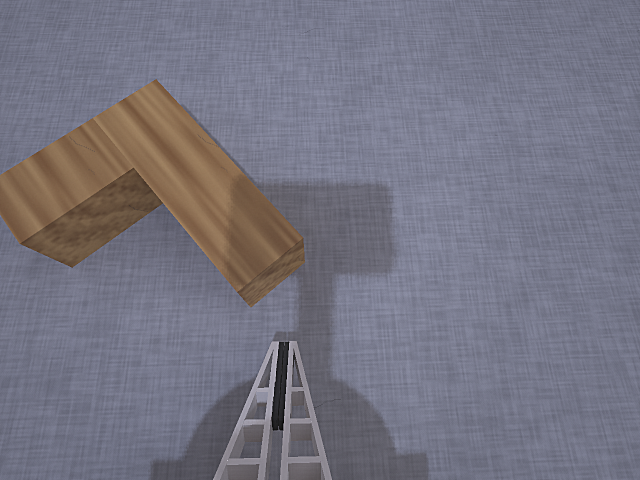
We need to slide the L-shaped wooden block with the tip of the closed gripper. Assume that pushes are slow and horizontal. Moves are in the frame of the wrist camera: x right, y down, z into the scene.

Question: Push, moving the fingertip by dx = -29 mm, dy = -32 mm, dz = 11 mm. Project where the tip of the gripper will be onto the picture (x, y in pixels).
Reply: [213, 257]

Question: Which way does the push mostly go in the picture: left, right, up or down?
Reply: up

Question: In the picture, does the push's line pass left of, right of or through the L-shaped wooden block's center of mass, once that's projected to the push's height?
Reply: Through it

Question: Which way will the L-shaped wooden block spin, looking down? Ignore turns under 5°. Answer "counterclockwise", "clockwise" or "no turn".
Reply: no turn

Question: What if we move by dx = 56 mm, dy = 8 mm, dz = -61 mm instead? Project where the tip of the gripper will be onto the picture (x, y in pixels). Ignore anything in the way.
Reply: [524, 468]

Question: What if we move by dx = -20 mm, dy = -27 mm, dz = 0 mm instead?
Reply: [231, 272]

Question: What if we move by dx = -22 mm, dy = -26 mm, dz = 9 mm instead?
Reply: [230, 273]

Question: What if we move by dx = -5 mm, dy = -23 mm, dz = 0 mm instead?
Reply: [270, 282]

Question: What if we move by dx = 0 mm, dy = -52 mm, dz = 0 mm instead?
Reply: [284, 204]

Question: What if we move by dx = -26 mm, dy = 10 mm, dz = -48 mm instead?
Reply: [159, 443]
